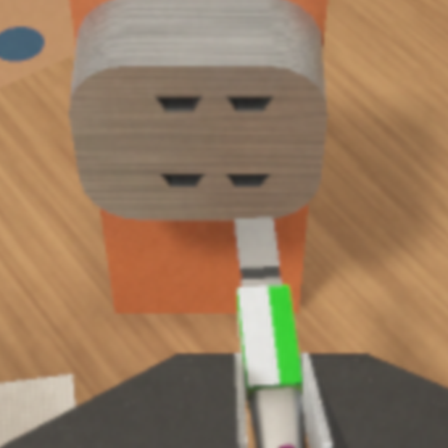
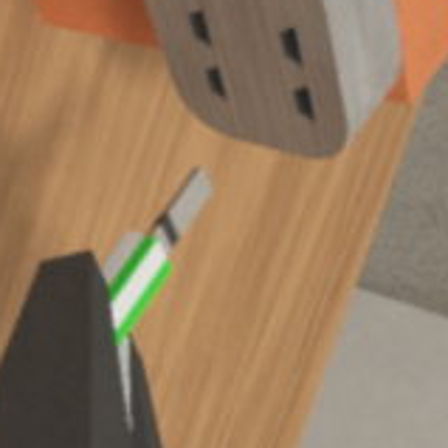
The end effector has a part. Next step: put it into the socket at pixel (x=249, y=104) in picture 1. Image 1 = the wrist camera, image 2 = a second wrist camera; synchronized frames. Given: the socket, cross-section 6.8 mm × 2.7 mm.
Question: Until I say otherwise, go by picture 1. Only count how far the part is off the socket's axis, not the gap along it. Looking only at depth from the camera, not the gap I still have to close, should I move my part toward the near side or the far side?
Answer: Toward the near side.

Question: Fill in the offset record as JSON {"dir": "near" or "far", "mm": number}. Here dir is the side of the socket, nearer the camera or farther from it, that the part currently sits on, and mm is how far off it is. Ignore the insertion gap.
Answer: {"dir": "far", "mm": 6.6}

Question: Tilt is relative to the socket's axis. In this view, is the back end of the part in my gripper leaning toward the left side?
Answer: No
